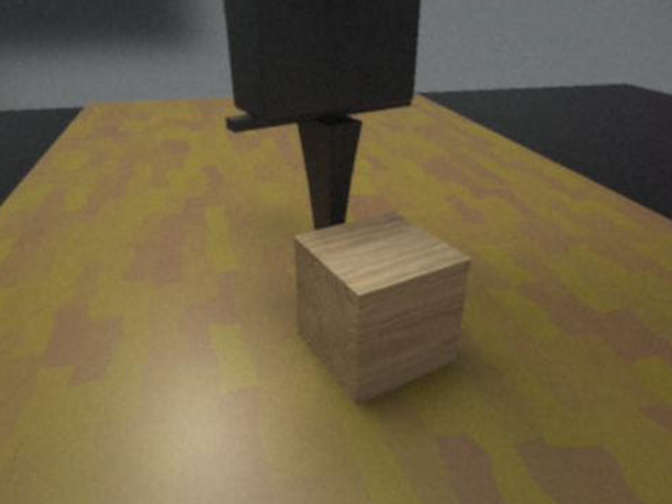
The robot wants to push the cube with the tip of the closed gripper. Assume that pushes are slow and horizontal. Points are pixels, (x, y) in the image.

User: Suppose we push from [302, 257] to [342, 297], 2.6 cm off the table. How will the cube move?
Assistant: It slides, and turns counterclockwise by about 10° (seen from above).
